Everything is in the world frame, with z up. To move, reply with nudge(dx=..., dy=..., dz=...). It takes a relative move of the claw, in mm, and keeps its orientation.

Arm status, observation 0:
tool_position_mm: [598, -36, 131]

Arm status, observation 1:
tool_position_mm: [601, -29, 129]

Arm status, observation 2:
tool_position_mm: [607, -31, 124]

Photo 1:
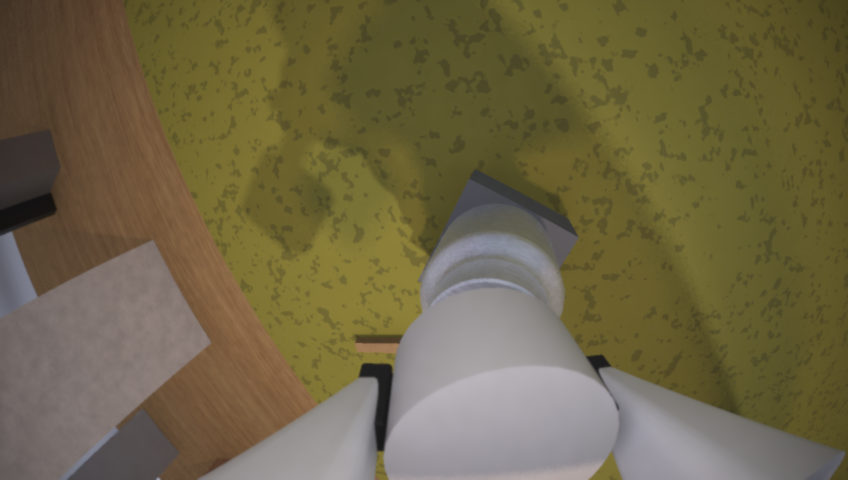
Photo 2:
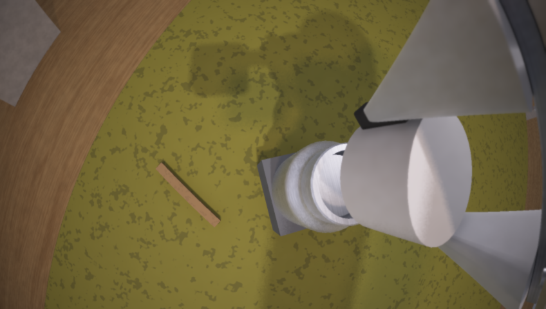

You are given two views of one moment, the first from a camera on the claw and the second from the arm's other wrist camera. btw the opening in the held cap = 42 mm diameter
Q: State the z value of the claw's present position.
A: 124
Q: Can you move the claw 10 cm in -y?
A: nudge(dx=0, dy=-100, dz=0)
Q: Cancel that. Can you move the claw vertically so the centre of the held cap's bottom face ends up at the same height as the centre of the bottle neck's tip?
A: nudge(dx=0, dy=0, dz=-21)
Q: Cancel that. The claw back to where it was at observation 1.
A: nudge(dx=-6, dy=2, dz=5)
